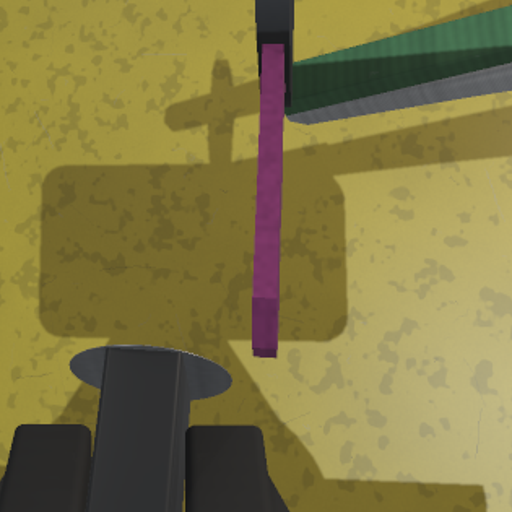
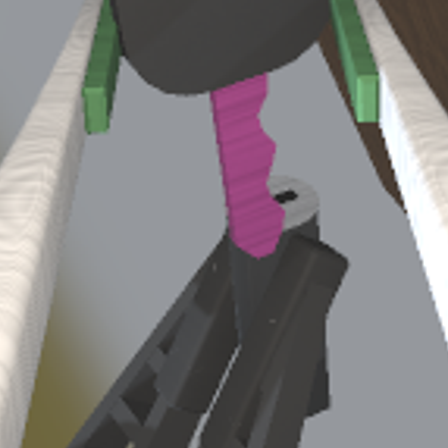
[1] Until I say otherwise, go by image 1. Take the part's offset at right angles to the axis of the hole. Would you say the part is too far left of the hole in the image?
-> No
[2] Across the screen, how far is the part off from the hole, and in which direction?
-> 9 mm to the right
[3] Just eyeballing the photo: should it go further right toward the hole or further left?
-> It should go further left.
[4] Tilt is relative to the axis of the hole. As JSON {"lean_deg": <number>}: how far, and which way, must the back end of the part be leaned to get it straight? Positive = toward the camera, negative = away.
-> {"lean_deg": -3}
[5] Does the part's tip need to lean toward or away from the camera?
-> It needs to lean toward the camera.
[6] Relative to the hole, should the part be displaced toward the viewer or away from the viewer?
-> Away from the viewer
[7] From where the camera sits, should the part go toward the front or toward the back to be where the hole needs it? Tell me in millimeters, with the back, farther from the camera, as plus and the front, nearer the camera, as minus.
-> +7 mm
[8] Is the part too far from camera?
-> No
